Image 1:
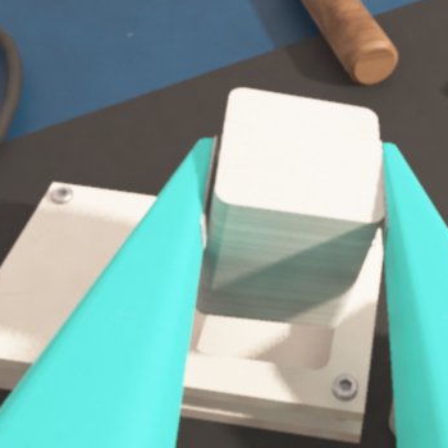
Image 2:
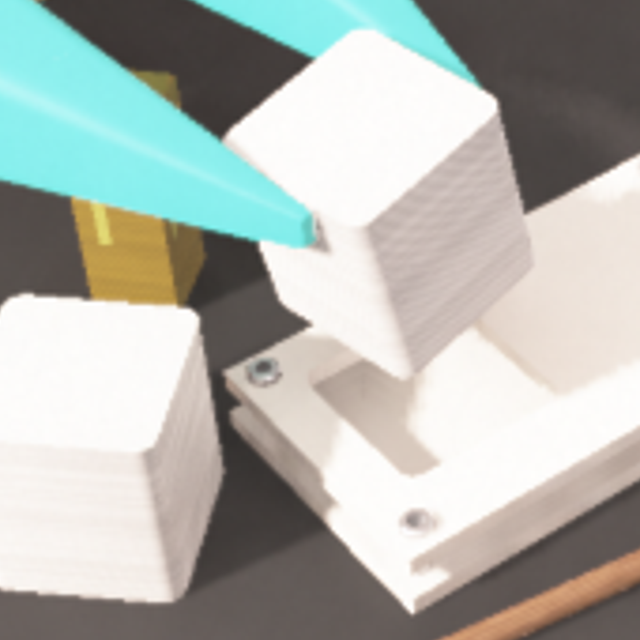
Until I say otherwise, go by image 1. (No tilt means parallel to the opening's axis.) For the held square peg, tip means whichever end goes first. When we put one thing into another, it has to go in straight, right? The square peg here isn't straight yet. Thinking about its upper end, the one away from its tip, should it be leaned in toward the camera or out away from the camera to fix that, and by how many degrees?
Out away from the camera, 2 degrees.
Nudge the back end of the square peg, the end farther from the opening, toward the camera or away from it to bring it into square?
Away from it
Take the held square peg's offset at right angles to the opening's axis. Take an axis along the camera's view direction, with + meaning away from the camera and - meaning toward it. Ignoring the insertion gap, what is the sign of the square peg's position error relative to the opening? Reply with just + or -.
-
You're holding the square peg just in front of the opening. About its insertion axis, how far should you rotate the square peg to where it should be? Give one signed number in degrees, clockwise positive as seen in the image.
+9°
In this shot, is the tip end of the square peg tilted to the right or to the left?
It's tilted to the left.
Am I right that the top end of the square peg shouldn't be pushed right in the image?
Yes
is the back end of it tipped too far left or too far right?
right
